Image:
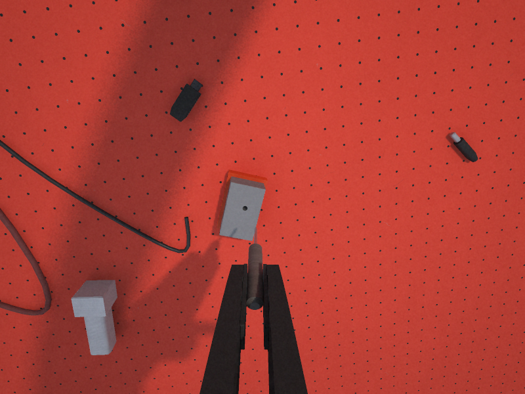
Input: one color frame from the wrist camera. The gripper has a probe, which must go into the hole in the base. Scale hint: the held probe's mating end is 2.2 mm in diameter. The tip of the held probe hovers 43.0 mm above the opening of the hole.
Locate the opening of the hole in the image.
x=245, y=208
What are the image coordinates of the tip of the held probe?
x=255, y=226
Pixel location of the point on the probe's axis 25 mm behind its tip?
x=255, y=245
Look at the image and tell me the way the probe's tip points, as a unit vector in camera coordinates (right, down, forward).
[-0.02, -0.42, 0.91]
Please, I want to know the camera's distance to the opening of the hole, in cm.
25.9 cm
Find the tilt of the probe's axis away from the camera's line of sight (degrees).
31
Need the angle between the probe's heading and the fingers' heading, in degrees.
0
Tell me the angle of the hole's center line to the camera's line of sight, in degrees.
21
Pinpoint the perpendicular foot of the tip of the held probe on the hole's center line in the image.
x=246, y=228
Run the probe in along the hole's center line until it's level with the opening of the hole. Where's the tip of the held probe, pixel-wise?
x=252, y=207
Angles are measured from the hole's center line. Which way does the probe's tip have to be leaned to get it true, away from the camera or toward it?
Away
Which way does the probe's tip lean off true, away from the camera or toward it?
Toward
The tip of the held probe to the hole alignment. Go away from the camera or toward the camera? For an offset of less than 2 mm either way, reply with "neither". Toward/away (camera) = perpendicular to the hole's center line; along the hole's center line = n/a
neither
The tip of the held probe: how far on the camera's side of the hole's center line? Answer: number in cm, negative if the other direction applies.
0.04
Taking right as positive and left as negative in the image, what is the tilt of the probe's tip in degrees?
5°
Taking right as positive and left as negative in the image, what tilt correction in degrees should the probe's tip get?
-5°
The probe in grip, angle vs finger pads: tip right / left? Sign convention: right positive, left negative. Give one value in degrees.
0
